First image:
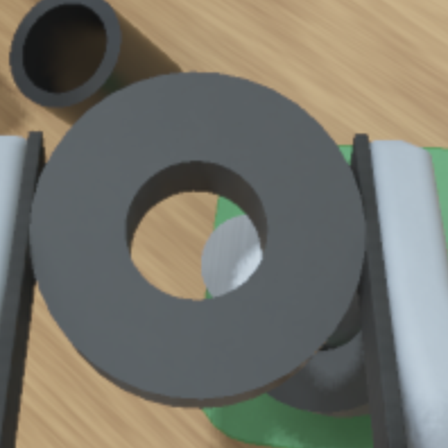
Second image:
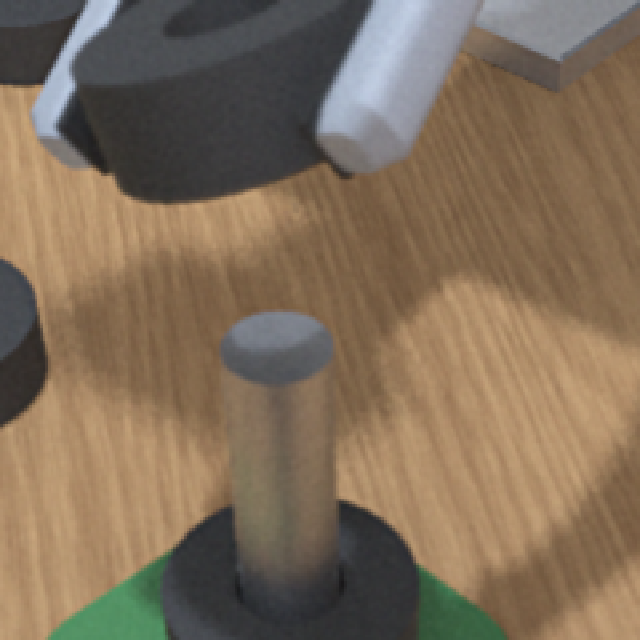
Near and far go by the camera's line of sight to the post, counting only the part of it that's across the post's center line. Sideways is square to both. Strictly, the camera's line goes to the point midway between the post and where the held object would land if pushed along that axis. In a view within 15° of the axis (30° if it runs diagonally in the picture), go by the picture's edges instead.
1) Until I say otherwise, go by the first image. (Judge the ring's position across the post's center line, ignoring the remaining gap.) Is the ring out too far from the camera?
No

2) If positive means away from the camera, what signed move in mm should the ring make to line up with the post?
+4 mm

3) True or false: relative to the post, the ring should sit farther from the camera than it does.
True

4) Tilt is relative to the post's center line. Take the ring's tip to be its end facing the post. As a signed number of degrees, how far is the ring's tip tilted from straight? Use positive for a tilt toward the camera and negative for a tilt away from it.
-18.2°

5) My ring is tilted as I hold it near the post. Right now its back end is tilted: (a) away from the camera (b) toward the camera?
b

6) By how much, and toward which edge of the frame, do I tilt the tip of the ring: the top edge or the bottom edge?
11.2° toward the top edge

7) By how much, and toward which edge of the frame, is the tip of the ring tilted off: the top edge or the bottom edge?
11.2° toward the bottom edge

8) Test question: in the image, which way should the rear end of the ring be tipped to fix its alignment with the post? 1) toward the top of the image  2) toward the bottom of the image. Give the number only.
2

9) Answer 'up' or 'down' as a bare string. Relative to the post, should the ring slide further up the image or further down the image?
up

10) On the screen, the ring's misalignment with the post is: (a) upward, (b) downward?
(b) downward

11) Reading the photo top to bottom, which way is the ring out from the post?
Toward the bottom
